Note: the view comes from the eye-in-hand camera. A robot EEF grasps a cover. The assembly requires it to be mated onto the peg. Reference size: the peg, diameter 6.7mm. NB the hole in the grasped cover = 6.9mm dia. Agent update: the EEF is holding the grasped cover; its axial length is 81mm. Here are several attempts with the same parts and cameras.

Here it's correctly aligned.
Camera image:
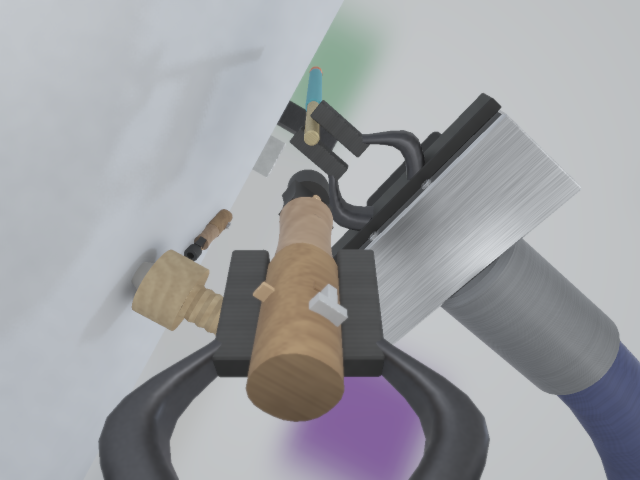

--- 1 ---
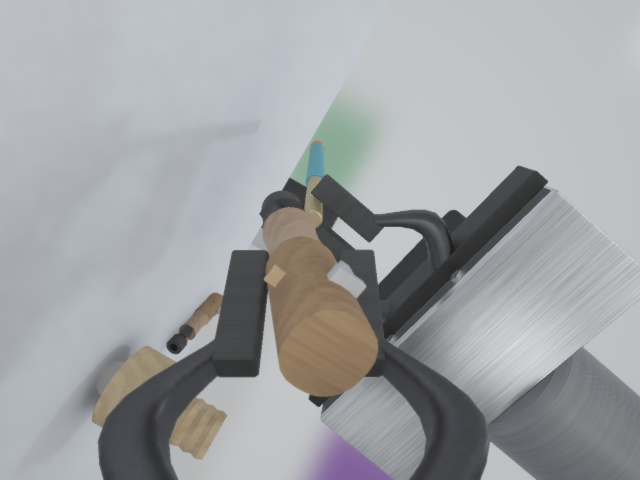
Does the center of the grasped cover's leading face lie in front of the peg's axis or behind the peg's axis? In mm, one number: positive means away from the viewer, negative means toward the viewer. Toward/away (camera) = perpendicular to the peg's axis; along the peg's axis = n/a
-3
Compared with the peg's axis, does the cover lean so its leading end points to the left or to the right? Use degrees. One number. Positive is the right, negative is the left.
-10
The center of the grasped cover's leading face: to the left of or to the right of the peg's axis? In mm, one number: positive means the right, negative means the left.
-11
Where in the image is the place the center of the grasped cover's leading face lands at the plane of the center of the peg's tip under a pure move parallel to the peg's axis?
(282, 206)

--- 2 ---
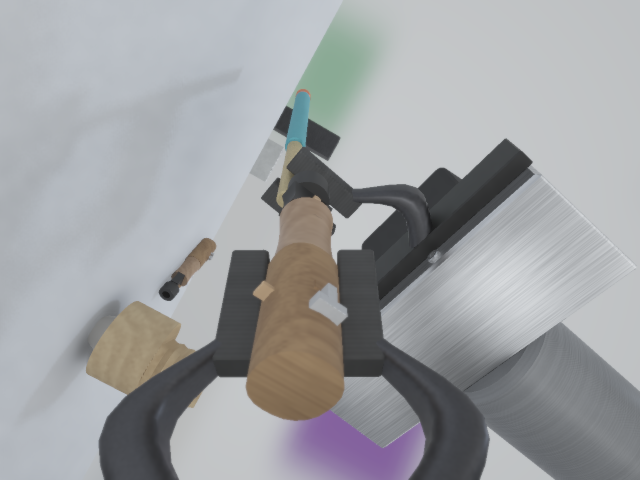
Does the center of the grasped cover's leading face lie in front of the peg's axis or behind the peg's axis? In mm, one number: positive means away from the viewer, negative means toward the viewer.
-5
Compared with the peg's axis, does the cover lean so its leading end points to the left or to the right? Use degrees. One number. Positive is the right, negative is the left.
0
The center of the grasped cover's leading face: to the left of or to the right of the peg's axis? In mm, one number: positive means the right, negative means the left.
7
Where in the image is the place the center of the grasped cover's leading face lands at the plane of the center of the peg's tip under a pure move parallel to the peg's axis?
(308, 189)
